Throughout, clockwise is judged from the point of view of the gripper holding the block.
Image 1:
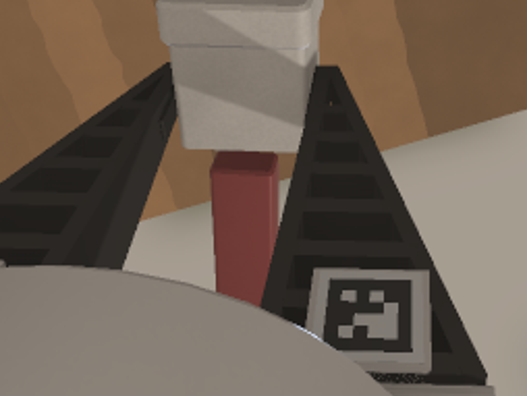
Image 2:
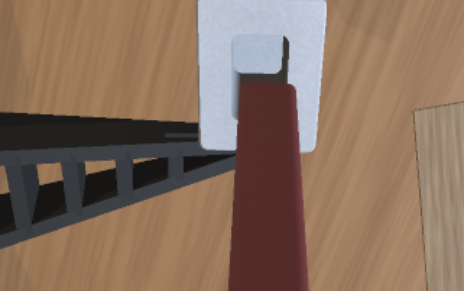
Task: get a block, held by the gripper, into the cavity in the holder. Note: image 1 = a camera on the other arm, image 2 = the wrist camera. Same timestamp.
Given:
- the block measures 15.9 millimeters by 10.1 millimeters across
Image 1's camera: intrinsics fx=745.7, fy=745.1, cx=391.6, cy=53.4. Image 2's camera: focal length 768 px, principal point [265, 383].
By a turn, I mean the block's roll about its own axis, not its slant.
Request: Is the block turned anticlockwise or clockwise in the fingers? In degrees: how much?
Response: Clockwise, 3°
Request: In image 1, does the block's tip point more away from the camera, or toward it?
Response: Toward
